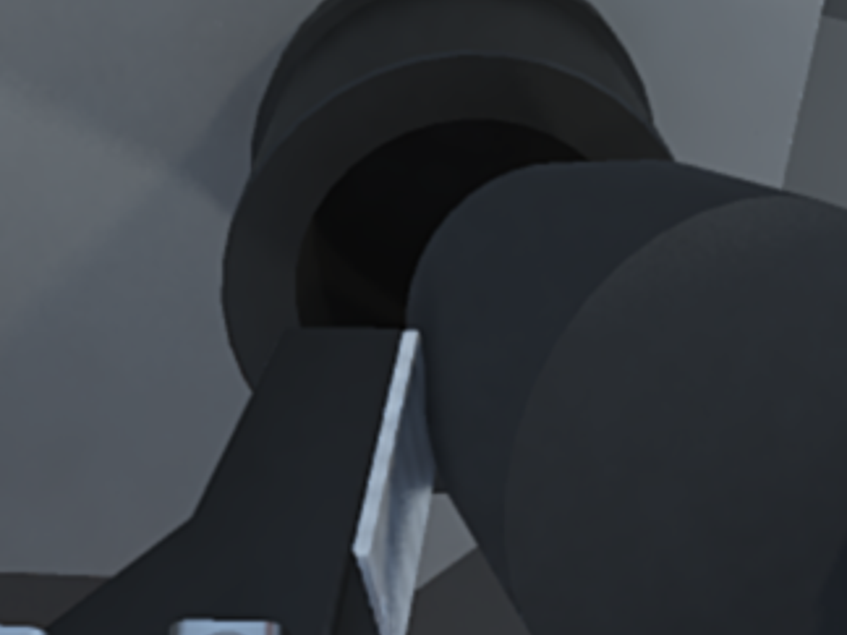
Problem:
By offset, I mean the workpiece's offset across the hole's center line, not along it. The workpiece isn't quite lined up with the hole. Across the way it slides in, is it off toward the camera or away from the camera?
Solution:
toward
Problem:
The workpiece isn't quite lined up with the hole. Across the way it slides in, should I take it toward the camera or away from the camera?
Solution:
away
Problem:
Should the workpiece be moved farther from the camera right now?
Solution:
Yes
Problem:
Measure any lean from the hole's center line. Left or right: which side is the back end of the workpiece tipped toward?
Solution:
Right
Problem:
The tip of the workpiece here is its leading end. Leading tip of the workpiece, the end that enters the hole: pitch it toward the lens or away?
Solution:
Toward the lens
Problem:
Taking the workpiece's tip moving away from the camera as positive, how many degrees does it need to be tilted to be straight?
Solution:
-4°
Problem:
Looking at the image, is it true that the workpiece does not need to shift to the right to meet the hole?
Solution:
Yes
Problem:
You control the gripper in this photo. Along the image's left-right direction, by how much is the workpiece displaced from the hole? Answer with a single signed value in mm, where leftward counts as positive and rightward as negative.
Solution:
-6.5 mm
